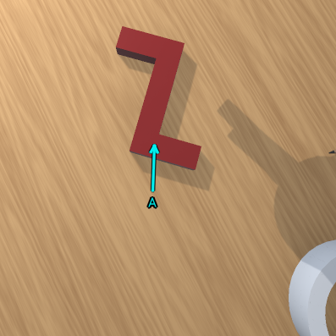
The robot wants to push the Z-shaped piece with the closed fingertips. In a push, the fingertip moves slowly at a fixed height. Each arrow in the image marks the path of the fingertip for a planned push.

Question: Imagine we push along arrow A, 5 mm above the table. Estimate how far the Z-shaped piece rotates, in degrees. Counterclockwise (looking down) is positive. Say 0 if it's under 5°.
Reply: 0
